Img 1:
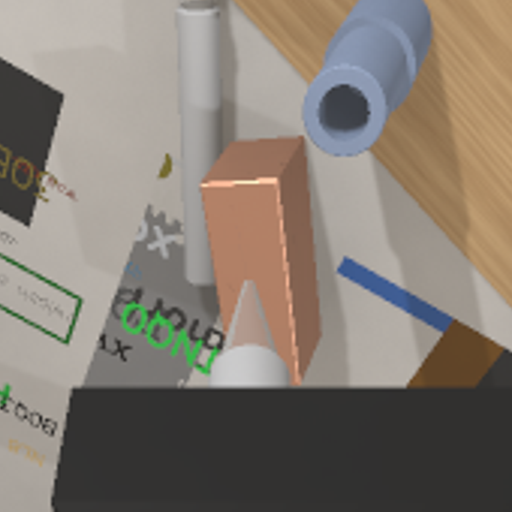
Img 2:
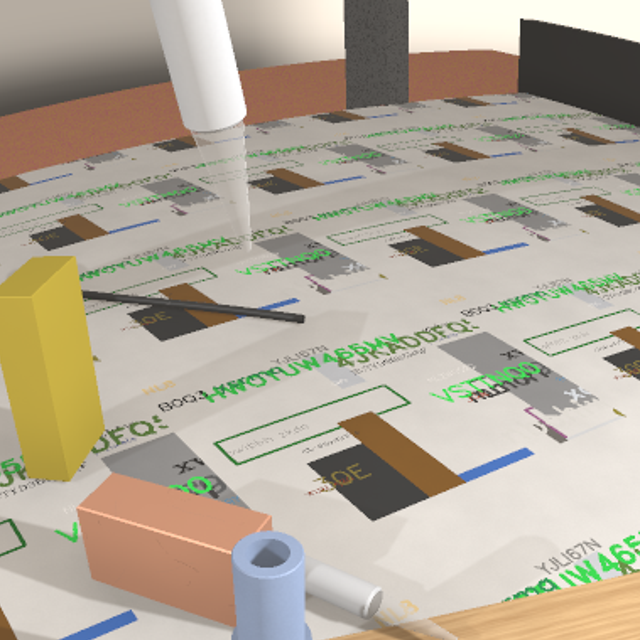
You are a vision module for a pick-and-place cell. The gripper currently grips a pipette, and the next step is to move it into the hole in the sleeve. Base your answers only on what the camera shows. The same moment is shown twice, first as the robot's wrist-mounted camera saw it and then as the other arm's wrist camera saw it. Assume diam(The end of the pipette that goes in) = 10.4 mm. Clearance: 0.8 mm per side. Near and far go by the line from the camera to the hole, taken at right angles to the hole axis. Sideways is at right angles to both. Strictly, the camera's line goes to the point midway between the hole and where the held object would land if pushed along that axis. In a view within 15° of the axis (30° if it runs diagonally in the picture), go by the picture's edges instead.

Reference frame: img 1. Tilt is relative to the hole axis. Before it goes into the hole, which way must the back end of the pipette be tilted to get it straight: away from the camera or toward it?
The back end must be tilted 8° away from the camera.
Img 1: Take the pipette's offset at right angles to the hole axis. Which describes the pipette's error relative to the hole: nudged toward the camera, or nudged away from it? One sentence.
It's nudged away from the camera.
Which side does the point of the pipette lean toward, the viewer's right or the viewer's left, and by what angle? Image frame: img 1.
The viewer's left, 12°
